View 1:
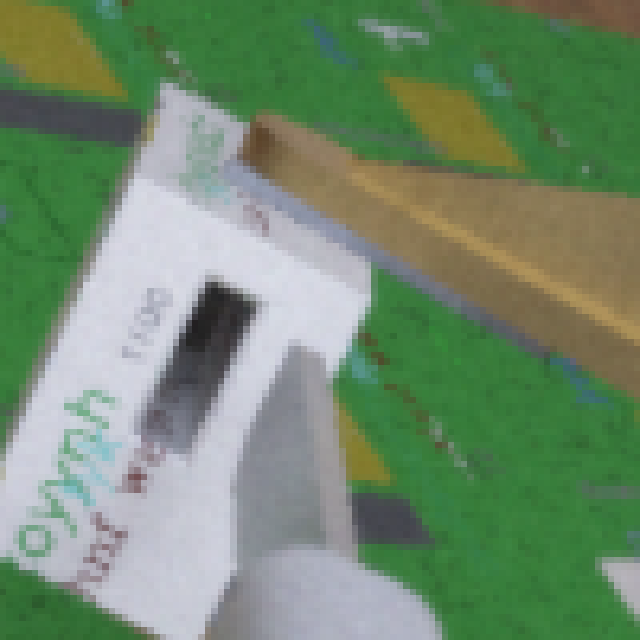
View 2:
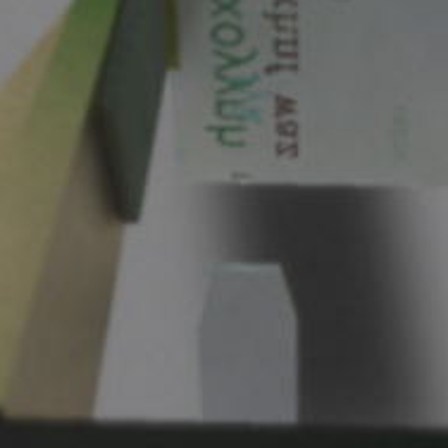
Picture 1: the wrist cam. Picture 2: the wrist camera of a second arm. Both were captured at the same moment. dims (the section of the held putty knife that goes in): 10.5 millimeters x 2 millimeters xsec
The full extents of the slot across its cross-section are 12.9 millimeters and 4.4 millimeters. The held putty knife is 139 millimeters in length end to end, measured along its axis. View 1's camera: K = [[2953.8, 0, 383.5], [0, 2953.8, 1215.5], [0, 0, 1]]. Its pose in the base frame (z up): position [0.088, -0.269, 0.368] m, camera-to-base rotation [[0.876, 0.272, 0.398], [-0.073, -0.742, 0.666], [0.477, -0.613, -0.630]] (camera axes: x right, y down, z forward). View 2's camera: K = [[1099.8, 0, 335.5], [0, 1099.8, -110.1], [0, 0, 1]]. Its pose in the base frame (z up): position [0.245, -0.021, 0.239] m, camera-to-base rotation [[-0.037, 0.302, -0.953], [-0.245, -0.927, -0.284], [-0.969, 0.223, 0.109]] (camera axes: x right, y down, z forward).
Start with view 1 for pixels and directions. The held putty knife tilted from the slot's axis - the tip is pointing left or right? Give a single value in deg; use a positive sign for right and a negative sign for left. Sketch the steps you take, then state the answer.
Tip at (274, 390)
30 mm back along its center line: (288, 519)
If it were straight, that would be at (267, 510)
The difference has a component of 20.8 px right
At about 16.42 px/mm, that's 20.8 / 16.42 = 1.3 mm
Its tail end leans asin(1.3 / 30) = 2° that way, so its tip points left
Answer: -2
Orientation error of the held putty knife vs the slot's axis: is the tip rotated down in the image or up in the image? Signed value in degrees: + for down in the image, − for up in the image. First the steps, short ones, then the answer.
Tip at (274, 390)
30 mm back along its center line: (288, 519)
If it were straight, that would be at (267, 510)
The difference has a component of 8.8 px down in the image
At about 16.23 px/mm, that's 8.8 / 16.23 = 0.5 mm
Its tail end leans asin(0.5 / 30) = 1° that way, so its tip points up in the image
Answer: -1
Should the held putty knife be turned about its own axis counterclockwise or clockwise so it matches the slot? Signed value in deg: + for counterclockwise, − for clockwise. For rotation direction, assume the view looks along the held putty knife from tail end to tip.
-1
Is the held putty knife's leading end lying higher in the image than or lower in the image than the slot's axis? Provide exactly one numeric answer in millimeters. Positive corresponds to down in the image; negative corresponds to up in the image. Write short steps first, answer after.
Tip at (274, 390), slot at (195, 371)
Gap along the axis ≈ 16.6 mm
Pushed straight in, it lands at (278, 335)
Its miss has a component of 35.7 px up in the image
Scale that way ≈ 13.57 px/mm
Offset = 35.7 / 13.57 = 2.6 mm
Answer: -2.6
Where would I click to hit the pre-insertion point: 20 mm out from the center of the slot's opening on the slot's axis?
(184, 441)
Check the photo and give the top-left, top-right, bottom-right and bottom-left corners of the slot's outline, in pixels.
(207, 279), (260, 307), (184, 461), (132, 435)
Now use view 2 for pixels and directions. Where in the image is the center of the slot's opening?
(296, 118)
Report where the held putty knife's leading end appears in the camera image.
(245, 267)
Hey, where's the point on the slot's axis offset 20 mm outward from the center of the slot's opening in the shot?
(297, 259)
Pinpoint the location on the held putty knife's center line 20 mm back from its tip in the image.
(249, 398)
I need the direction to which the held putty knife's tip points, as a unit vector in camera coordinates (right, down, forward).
[0.02, -0.89, -0.45]
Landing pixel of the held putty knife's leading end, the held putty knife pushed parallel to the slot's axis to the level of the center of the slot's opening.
(240, 147)
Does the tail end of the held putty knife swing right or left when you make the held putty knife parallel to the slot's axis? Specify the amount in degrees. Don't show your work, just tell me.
0°
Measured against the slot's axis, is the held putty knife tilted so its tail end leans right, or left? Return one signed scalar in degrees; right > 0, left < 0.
0
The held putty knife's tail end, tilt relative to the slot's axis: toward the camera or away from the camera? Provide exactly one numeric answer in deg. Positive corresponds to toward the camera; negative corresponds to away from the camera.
3
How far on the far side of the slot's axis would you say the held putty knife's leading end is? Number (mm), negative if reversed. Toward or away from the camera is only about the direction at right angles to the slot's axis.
-3.9
